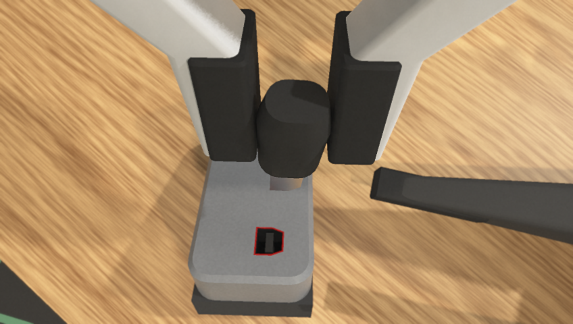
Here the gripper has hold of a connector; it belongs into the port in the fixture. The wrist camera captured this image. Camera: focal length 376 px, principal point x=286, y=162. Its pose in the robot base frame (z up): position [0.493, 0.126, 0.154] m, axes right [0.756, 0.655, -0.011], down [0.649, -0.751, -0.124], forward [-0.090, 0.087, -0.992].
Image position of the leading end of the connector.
x=285, y=175
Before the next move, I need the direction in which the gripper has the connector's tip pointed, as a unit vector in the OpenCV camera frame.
[-0.06, 0.37, 0.93]
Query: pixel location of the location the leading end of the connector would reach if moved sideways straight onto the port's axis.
x=265, y=181
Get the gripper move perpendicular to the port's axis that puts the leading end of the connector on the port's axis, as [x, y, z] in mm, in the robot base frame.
[-2.6, -4.3, 1.1]
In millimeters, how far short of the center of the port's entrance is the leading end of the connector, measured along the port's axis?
29.6 mm
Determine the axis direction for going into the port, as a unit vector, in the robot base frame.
[0.34, -0.42, -0.84]
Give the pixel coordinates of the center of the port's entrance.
x=269, y=241
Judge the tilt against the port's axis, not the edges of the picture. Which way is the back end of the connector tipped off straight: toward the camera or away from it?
The back end is tipped toward the camera.
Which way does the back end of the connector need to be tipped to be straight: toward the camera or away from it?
The back end needs to be tipped away from the camera.
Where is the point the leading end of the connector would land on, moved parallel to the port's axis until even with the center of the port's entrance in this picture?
x=285, y=235
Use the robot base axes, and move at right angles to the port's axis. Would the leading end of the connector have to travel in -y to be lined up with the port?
Yes
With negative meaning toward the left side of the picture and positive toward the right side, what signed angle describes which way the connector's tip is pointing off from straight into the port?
-2°
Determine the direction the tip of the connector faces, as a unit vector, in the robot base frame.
[0.12, -0.23, -0.97]
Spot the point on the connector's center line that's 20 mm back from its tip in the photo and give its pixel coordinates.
x=291, y=140
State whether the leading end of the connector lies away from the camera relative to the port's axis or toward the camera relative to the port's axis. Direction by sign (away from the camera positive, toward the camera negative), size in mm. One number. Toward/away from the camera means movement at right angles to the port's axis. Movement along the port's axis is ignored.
+1.7
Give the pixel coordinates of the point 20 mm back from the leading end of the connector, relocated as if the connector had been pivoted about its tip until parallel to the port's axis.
x=285, y=114
